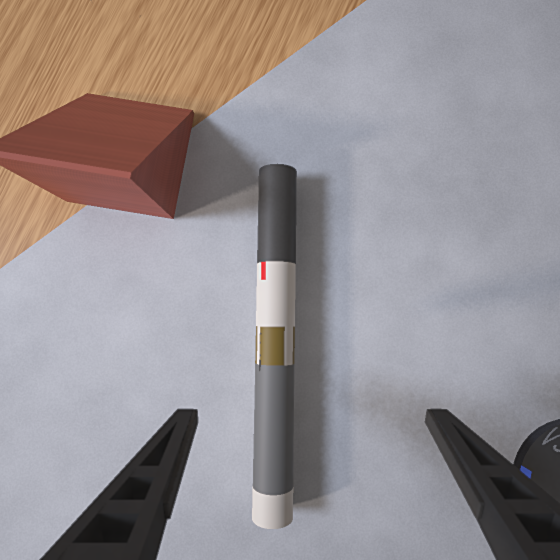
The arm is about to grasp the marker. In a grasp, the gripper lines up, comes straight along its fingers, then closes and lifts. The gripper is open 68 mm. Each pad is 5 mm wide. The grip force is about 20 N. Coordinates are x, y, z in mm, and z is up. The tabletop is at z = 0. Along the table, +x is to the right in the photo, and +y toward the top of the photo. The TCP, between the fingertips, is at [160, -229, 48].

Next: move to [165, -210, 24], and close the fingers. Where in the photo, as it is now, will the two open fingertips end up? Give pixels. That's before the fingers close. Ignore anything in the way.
[226, 344] and [411, 344]

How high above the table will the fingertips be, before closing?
24 mm

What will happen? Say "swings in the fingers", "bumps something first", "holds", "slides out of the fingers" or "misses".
misses

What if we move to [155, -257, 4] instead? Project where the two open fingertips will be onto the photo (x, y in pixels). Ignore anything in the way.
[206, 459] and [373, 459]

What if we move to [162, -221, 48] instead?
[204, 387] and [430, 387]

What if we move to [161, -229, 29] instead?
[212, 401] and [406, 401]

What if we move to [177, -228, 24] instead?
[259, 396] and [446, 396]

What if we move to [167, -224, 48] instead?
[221, 396] and [447, 396]
